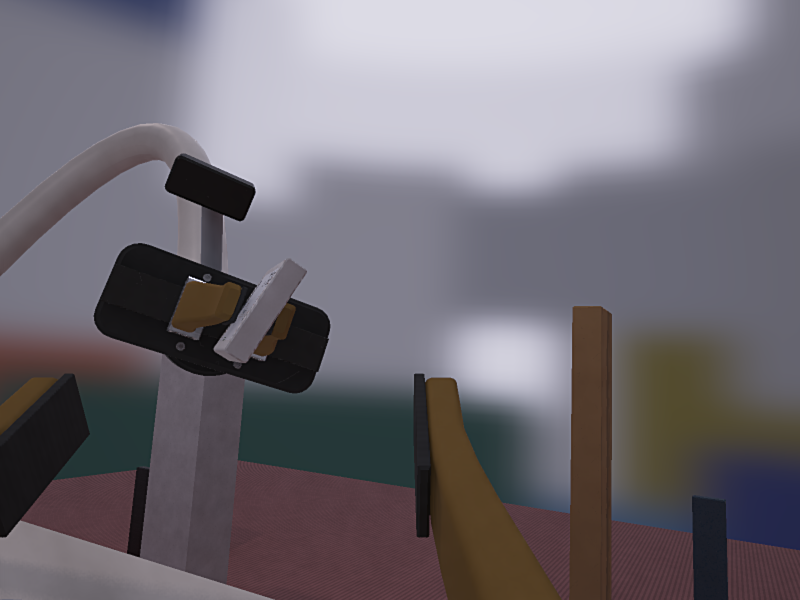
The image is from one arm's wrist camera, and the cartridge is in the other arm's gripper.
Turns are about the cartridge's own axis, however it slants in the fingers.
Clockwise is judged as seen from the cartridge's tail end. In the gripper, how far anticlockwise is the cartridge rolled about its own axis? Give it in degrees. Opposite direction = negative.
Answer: 14
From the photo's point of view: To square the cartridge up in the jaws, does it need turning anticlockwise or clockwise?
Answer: Anticlockwise
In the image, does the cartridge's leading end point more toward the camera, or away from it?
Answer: Toward
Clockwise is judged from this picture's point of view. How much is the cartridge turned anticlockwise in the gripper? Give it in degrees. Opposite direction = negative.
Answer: -14
